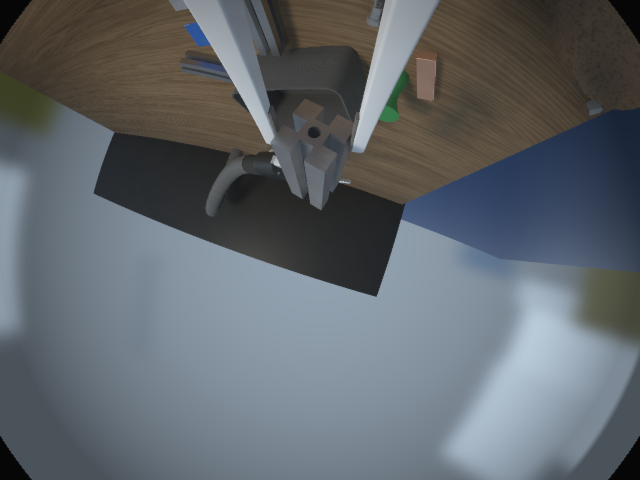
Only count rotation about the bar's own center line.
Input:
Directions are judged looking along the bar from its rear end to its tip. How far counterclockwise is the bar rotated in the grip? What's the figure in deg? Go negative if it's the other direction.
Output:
-25

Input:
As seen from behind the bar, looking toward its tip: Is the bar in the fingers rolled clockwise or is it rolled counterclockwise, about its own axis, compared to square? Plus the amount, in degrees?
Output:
clockwise, 25°

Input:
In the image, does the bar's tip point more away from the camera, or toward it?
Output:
away

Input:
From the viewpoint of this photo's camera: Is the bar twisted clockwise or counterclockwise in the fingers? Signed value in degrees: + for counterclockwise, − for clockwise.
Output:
-25
